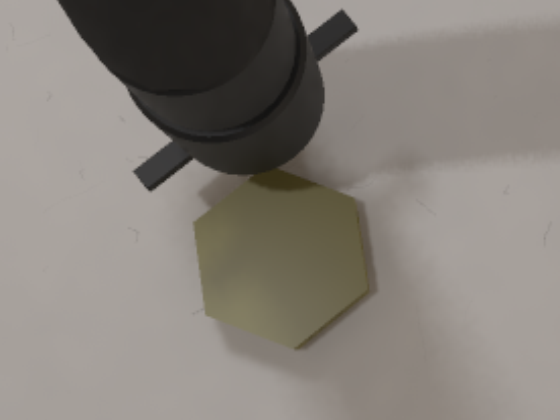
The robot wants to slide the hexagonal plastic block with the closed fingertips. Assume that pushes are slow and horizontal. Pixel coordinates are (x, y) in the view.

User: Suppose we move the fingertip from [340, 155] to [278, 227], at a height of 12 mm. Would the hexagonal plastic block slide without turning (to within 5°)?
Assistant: No
